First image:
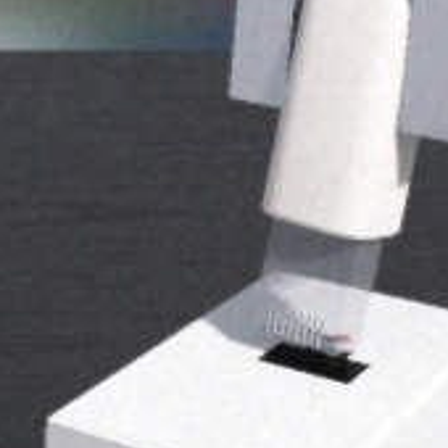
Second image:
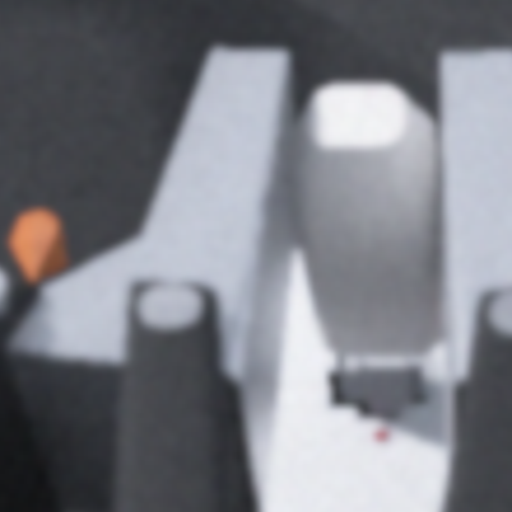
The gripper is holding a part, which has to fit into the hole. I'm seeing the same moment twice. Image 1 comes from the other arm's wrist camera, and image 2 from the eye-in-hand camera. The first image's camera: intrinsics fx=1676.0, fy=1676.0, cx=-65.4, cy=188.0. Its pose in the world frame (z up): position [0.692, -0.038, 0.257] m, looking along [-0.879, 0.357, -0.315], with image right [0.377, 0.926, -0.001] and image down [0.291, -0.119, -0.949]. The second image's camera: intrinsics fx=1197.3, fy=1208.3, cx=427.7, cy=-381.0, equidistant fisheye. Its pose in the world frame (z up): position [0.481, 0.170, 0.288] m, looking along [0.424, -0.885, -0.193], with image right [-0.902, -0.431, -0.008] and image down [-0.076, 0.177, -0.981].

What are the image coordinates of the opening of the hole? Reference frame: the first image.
[313, 362]
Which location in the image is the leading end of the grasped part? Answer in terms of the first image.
[304, 338]
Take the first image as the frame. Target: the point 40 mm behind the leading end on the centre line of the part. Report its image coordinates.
[372, 20]
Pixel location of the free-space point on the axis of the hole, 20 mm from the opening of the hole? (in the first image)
[325, 209]
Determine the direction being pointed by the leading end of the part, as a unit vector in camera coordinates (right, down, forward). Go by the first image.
[-0.16, 0.97, 0.21]
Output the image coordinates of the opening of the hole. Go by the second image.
[376, 386]
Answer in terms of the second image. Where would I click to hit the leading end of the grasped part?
[391, 379]
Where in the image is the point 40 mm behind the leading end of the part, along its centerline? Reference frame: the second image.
[363, 171]
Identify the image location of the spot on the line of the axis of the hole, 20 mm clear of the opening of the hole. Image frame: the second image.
[371, 273]
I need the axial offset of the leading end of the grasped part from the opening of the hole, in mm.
2.3 mm
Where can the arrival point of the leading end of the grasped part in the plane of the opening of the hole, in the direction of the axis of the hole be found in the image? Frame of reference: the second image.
[392, 391]
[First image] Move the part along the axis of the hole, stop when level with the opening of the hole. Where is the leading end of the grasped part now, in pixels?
[303, 355]
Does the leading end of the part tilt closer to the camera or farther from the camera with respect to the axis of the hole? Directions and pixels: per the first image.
closer
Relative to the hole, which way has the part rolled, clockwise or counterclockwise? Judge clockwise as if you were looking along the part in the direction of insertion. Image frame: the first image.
clockwise
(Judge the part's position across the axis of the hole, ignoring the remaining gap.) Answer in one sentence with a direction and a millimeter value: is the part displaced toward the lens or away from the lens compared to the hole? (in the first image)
It is displaced 1.7 mm away from the lens.
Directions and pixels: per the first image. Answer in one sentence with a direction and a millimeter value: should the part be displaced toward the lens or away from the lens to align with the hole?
It should be displaced 1.7 mm toward the lens.
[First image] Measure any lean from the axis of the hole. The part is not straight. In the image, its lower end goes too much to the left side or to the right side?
left
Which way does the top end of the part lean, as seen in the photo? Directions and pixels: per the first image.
Right
